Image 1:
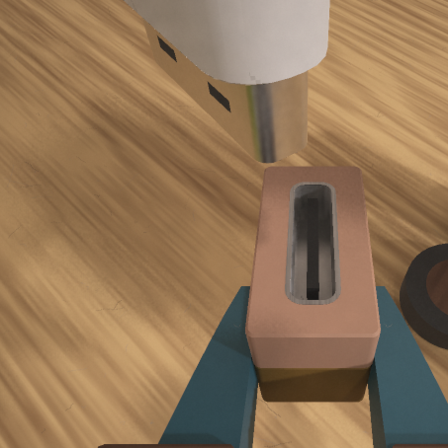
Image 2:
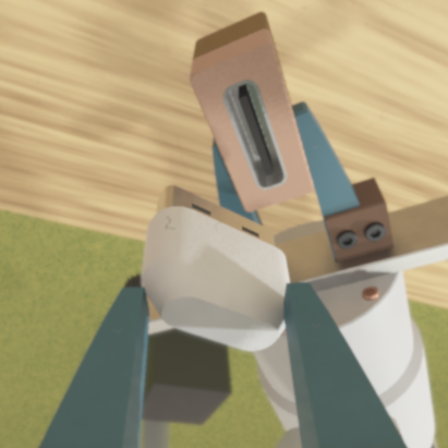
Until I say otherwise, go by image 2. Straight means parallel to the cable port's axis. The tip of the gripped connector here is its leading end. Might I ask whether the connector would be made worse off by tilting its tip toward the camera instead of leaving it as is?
Yes
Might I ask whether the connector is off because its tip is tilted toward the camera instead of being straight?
Yes
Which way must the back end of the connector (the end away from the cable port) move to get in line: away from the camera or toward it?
Toward it
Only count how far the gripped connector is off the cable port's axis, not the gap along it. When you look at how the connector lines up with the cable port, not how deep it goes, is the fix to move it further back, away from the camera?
No
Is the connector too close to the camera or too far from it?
Too far
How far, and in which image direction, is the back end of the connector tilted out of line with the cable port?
2° to the right
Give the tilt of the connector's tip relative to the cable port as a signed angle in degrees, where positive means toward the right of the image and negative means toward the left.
-2°
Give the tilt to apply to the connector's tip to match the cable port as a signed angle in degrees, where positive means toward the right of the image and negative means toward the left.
+2°
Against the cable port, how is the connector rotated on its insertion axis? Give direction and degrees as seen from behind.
Anticlockwise 37°
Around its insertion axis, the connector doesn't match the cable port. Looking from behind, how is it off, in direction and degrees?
Counter-clockwise by 37°
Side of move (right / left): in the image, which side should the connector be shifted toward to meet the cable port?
Right
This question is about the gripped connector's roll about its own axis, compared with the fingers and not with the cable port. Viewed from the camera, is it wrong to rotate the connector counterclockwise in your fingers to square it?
No
